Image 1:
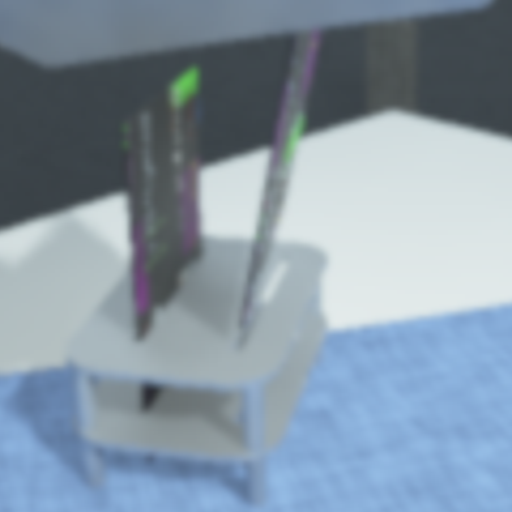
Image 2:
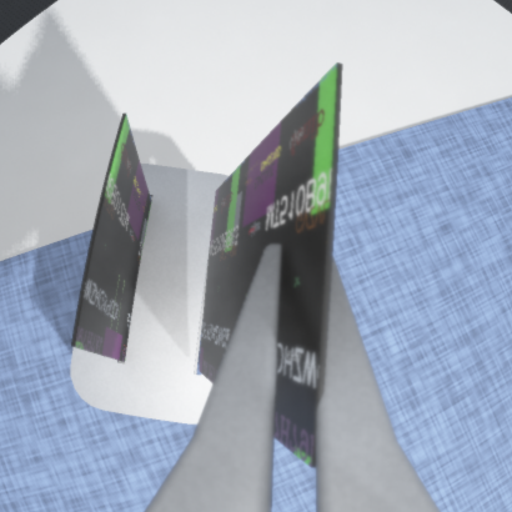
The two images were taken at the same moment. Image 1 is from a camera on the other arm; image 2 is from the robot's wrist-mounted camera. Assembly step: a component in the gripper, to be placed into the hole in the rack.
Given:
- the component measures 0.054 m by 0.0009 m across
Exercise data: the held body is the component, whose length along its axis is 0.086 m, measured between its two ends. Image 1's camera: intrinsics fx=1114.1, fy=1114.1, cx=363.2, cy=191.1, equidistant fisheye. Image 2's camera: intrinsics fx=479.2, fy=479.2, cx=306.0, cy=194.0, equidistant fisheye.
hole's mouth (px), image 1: (263, 299)
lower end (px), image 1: (262, 266)
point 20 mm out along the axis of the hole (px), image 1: (261, 224)
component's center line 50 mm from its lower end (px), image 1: (297, 83)
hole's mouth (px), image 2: (207, 286)
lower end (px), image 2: (207, 280)
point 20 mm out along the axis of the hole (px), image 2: (206, 271)
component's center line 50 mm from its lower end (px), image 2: (252, 271)
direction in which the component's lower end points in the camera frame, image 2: [-0.37, 0.20, 0.91]
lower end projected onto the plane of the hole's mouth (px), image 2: (208, 286)
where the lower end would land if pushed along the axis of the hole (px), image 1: (263, 299)

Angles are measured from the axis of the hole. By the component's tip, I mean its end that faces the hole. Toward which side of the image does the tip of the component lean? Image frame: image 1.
Left

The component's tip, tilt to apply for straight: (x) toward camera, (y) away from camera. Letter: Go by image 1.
x

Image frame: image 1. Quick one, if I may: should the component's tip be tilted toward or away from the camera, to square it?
Toward

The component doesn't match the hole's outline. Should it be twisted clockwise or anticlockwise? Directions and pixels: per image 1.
clockwise

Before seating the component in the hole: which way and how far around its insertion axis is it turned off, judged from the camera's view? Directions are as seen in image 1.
counterclockwise 3°
